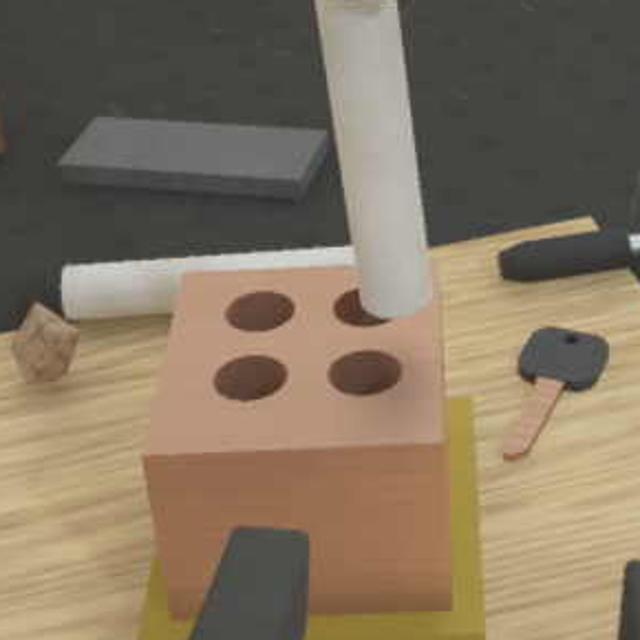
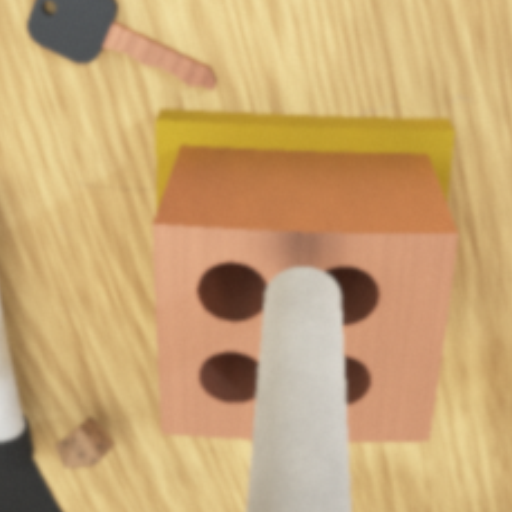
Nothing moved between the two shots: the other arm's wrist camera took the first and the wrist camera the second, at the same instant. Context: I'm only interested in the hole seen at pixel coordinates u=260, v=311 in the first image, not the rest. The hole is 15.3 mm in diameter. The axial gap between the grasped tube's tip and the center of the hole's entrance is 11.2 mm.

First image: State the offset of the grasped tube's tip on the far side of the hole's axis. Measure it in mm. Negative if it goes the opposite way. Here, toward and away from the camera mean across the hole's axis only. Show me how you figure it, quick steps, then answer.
The first image: leading end at [397, 300], hole at [260, 311]
The second image: leading end at [302, 295], hole at [232, 378]
Let g be the gap along the axis, d the offset away from the first image's camera, and s the offset to the right in the first image
s ≈ 28.9 mm
In the first image it looks -1.5 mm out along the axis: 0.82 g + 0.57 d - 0.03 s = -1.5
In the second image it looks 11.8 mm across the axis (right is positive): -0.98 d - 0.19 s = 11.8
Solving: g = 11.5 mm, d = -17.6 mm
Final answer: -17.6
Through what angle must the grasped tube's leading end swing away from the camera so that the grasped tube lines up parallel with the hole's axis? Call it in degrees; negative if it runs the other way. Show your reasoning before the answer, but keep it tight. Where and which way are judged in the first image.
If it were straight, the grasped tube would be seen about 55° from end-on
It's seen about 56° from end-on
Its tail end leans 56 - 55 = 1° further from the camera, so its leading end points nearer to the camera
Final answer: +1
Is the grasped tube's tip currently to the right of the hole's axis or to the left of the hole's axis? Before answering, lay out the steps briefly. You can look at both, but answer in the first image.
Leading end at [397, 300], hole at [260, 311]
Gap along the axis ≈ 11.2 mm
Pushed straight in, it lands at [400, 344]
Its miss has a component of 136.3 px to the right
Scale that way ≈ 4.71 px/mm
Offset = 136.3 / 4.71 = 28.9 mm
Final answer: right
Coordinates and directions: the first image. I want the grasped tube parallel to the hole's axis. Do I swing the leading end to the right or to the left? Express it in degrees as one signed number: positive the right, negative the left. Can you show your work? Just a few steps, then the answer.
Leading end at [397, 300]
50 mm back along its center line: [367, 82]
If it were straight, that would be at [381, 82]
The difference has a component of 14.0 px to the left
At about 5.28 px/mm, that's 14.0 / 5.28 = 2.7 mm
Its tail end leans asin(2.7 / 50) = 3° that way, so its leading end points to the right
Final answer: -3
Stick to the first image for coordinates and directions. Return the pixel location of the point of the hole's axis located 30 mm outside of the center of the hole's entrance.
[245, 192]
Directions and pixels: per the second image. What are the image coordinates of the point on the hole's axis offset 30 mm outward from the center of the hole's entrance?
[222, 467]
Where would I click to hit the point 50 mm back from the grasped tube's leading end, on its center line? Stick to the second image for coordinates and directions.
[299, 481]
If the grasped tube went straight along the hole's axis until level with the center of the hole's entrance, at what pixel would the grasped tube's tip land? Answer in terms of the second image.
[302, 266]
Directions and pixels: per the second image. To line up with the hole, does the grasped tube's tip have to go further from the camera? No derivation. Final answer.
yes
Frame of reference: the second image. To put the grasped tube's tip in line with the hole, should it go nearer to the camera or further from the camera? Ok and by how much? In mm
further, 31.0 mm
